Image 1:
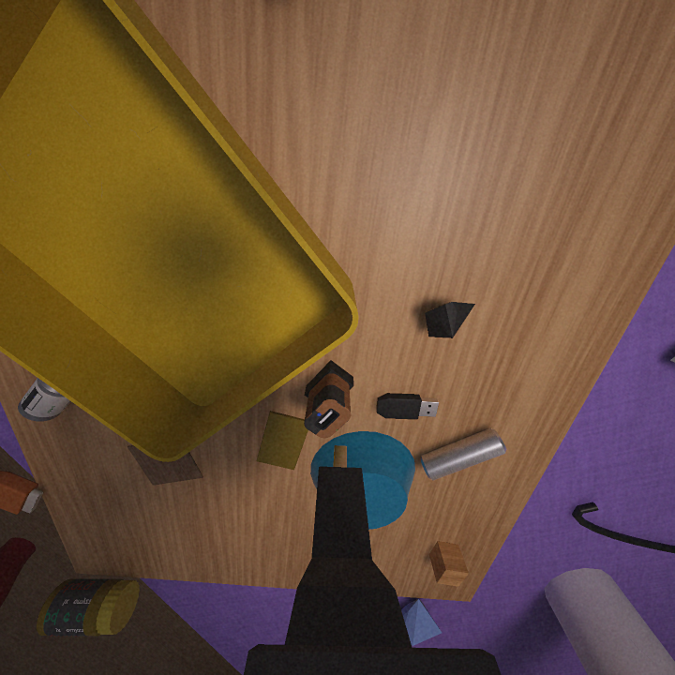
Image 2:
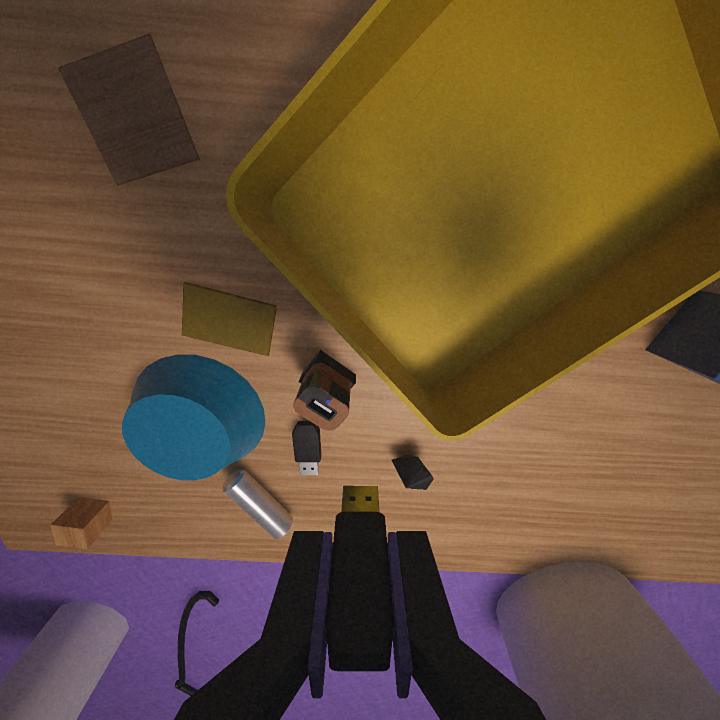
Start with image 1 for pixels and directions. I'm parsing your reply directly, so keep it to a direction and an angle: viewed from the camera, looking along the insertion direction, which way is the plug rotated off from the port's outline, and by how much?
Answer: counterclockwise 38°
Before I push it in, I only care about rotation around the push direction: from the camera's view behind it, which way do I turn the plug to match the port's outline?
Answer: Clockwise
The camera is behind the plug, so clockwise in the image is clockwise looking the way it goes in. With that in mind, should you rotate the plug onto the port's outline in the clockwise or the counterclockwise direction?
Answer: Rotate it in the clockwise direction.
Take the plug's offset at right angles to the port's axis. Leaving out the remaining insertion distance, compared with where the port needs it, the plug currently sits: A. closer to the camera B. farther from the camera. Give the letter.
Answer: A
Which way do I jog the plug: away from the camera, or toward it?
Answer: away
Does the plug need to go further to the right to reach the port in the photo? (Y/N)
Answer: N
